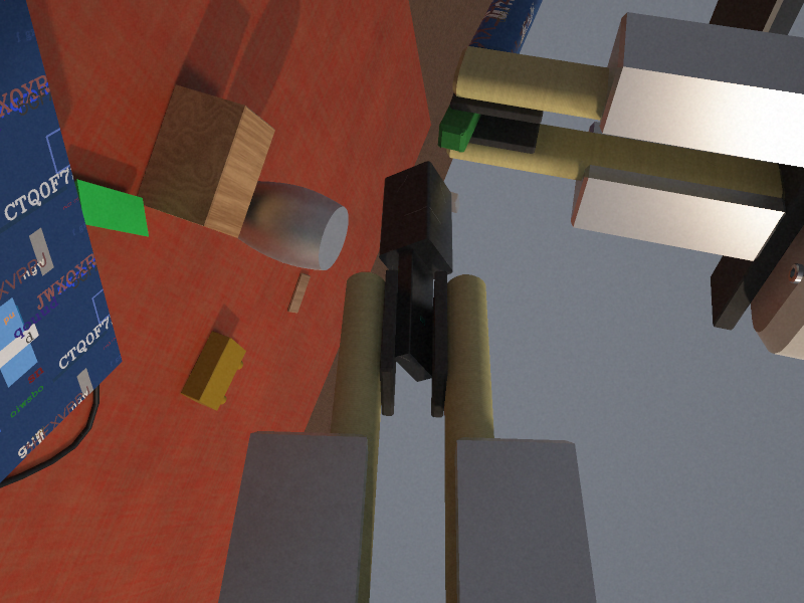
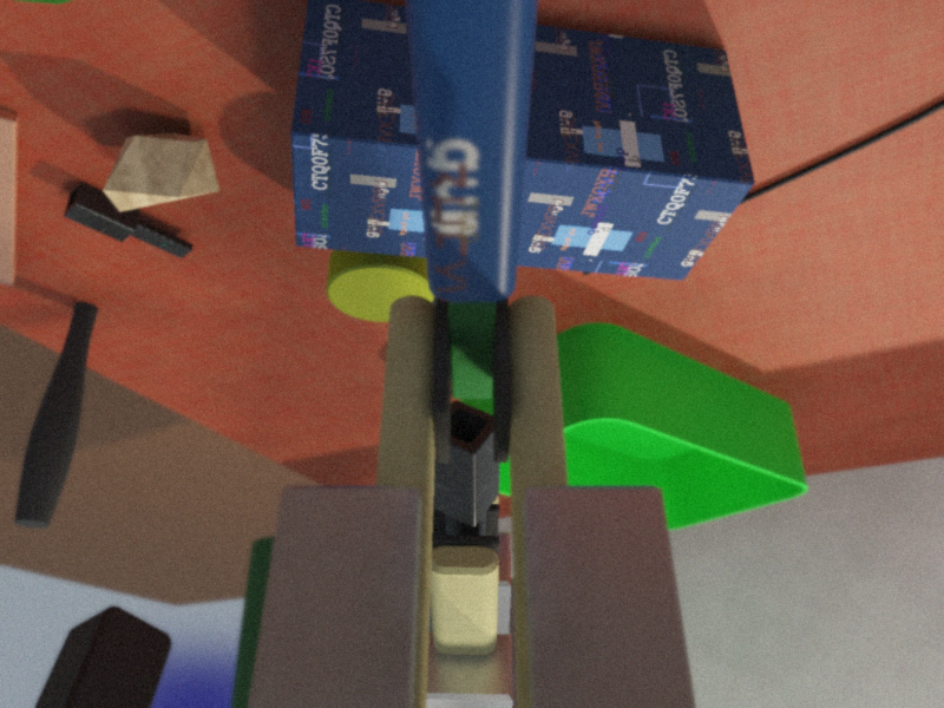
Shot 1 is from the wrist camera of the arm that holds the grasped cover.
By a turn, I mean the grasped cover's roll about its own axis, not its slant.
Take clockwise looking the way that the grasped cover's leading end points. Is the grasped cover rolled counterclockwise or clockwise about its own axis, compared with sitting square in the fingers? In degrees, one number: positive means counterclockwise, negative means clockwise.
29.1
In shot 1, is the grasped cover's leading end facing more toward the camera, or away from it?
Away
